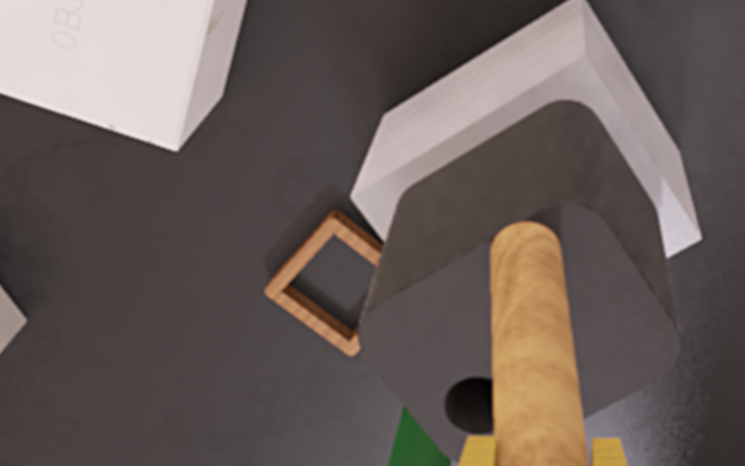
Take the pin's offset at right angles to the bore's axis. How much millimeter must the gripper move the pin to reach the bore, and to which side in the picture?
6 mm to the left

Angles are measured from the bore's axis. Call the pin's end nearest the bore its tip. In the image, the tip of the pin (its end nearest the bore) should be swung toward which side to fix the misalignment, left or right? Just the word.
right

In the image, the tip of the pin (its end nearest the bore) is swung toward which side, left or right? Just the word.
left

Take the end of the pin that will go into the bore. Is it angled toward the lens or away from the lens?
Toward the lens

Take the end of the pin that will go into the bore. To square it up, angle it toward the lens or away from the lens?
Away from the lens

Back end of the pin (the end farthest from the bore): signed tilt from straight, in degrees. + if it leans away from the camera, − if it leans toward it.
2°

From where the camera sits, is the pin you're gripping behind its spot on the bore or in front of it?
In front
